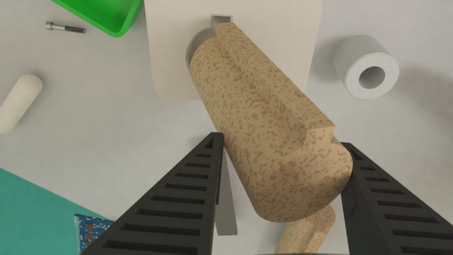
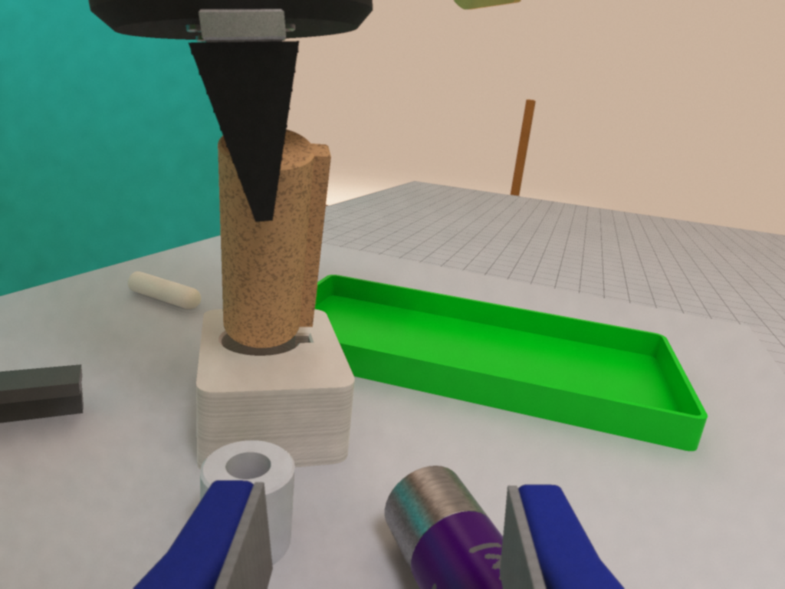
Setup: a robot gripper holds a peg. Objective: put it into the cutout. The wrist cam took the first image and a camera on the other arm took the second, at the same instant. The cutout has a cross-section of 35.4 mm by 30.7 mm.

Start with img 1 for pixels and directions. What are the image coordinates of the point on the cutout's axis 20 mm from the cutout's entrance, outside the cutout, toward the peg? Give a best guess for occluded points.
[216, 78]
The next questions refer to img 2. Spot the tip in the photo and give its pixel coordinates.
[262, 322]
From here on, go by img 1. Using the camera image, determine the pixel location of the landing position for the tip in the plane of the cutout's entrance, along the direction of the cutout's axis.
[222, 59]
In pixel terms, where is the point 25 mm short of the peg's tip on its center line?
[240, 93]
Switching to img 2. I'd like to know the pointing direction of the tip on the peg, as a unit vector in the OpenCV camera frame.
[-0.17, 0.76, 0.63]
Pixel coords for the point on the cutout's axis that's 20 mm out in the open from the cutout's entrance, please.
[261, 292]
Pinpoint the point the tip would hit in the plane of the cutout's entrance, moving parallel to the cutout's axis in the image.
[261, 339]
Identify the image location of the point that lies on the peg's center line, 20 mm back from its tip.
[263, 284]
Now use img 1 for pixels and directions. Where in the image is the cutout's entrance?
[219, 59]
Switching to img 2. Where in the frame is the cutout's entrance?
[260, 338]
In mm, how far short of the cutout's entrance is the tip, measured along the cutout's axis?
7.5 mm
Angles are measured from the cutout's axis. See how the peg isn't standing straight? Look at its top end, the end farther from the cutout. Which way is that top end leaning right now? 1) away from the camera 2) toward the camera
2
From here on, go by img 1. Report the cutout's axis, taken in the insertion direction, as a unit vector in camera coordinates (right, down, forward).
[0.05, -0.58, 0.81]
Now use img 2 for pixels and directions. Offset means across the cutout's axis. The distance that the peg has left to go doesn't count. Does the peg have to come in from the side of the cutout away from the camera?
No
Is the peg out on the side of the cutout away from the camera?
No
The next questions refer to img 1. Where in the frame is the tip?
[221, 65]
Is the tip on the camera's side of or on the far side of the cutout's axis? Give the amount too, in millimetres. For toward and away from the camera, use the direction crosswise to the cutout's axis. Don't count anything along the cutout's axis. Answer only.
0.6 mm to the camera's side
